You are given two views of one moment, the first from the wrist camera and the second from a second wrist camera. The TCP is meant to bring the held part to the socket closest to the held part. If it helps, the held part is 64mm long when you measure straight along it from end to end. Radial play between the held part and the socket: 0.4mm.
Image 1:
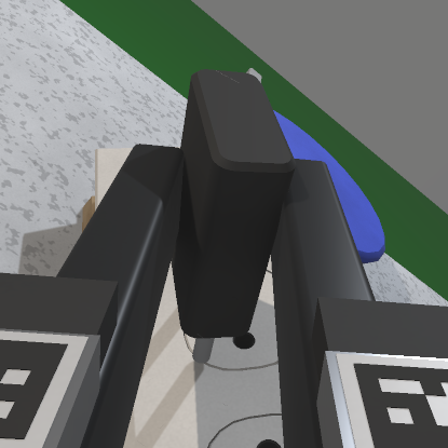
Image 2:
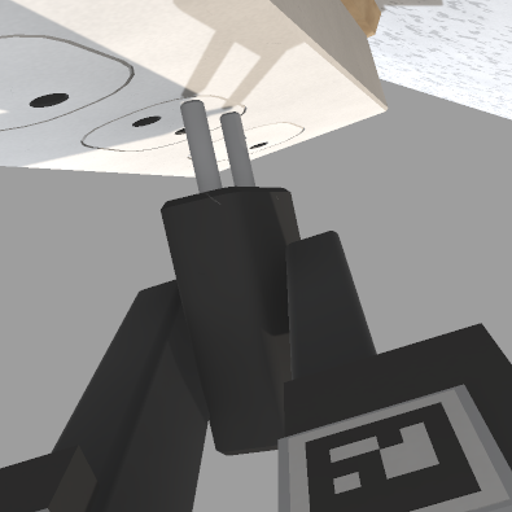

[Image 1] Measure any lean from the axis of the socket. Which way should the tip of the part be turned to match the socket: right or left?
Right
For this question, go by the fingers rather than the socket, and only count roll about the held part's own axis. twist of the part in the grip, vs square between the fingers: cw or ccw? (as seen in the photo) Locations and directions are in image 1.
ccw
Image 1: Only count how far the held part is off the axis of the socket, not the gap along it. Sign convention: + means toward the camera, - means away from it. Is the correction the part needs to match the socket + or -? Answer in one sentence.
The correction is -.
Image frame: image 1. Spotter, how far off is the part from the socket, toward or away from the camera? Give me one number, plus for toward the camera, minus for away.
+7.0 mm
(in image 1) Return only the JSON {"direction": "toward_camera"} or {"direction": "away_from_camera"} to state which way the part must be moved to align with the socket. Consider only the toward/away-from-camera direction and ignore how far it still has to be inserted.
{"direction": "away_from_camera"}
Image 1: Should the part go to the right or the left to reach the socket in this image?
The right
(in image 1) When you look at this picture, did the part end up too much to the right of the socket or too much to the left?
left
